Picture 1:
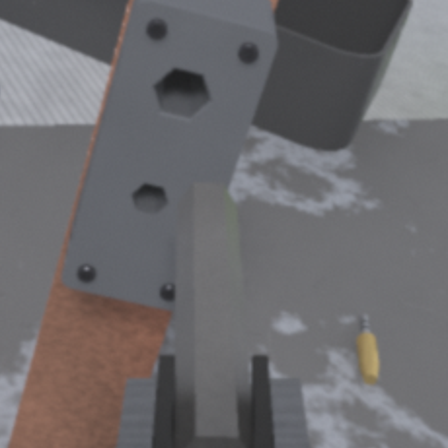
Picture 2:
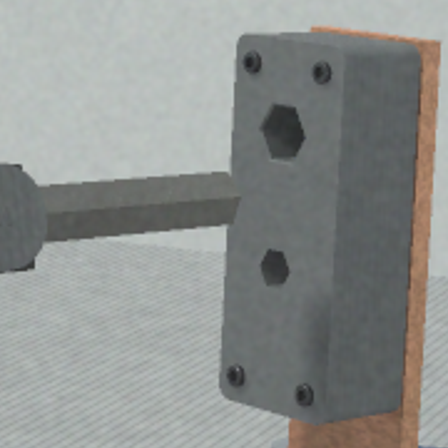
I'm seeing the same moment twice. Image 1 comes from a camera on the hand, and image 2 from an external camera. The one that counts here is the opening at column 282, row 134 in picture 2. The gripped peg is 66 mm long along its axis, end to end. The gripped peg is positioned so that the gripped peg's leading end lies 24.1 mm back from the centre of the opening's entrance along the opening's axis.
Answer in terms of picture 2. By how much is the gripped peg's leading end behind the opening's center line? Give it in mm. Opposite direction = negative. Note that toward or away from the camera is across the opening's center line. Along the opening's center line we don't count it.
-6.4

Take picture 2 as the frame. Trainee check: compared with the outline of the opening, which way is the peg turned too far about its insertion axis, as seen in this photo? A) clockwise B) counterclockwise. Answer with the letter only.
B

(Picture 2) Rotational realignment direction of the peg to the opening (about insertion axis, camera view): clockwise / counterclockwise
clockwise

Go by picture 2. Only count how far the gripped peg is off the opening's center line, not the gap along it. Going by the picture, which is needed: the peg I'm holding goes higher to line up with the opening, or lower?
higher

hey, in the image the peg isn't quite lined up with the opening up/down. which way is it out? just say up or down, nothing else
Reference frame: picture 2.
down

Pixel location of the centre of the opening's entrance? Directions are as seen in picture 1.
(182, 94)

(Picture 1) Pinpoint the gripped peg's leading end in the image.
(206, 204)

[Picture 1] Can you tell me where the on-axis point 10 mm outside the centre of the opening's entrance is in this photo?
(181, 116)

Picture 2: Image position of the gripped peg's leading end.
(219, 199)

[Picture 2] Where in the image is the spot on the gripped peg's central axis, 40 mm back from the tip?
(59, 213)

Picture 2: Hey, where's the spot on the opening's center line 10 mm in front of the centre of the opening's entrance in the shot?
(245, 136)

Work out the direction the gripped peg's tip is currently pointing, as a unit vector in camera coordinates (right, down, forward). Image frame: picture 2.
[0.73, -0.02, 0.69]

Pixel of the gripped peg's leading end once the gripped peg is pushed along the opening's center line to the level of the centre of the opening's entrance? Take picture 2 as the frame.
(309, 191)

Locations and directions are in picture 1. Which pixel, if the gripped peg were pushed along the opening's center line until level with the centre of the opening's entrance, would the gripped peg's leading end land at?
(206, 144)
